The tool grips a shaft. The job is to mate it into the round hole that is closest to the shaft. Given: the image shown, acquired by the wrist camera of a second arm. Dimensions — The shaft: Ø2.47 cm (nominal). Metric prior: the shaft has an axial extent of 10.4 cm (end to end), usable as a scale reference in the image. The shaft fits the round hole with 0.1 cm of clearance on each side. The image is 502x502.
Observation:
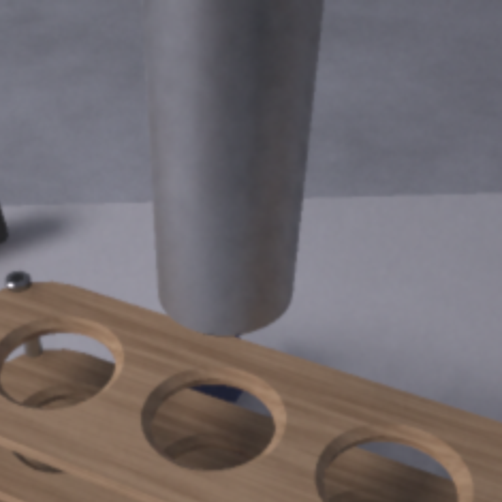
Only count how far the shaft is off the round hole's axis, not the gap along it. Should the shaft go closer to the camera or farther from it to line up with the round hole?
Closer
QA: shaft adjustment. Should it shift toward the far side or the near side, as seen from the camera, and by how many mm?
Near side, 3.2 mm
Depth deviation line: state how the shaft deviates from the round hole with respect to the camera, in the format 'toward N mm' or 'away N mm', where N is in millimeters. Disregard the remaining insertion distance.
away 3.2 mm
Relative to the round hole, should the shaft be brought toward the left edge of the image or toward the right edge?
It should be brought toward the left edge.
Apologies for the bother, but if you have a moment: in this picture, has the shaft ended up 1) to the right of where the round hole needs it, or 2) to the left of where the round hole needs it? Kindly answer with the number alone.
1
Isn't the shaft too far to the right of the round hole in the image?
Yes
